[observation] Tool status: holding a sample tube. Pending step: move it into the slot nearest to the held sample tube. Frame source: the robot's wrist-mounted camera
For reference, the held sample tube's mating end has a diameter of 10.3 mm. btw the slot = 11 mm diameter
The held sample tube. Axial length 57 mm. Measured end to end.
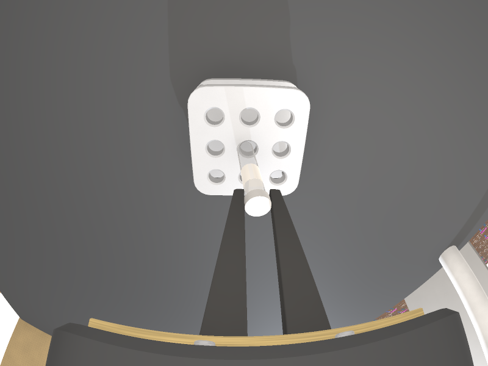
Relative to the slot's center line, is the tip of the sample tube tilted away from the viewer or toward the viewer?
Toward
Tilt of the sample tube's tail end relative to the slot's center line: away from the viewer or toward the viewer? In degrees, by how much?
Away, 3.2°
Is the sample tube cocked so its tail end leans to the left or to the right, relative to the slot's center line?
Right
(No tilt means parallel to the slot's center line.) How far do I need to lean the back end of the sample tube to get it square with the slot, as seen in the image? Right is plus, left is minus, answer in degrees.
-4.7°
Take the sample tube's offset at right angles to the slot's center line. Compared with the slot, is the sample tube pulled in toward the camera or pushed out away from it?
Pulled in
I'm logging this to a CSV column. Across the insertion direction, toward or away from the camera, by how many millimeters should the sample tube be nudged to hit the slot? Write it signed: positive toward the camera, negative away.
-1.5
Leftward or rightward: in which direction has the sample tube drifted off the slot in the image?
Leftward
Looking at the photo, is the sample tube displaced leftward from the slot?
Yes
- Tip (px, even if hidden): (244, 147)
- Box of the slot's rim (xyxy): [240, 141, 256, 156]
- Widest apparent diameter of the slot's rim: 17 px
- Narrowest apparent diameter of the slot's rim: 15 px
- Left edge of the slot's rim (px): (240, 149)
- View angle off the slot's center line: 25.4°
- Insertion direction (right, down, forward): [-0.02, -0.55, 0.84]
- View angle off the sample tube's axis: 28.4°
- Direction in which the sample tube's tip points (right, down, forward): [-0.11, -0.59, 0.80]
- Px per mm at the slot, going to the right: 1.5
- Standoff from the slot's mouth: 0.6 mm
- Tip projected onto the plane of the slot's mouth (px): (244, 147)
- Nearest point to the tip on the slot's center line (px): (248, 149)
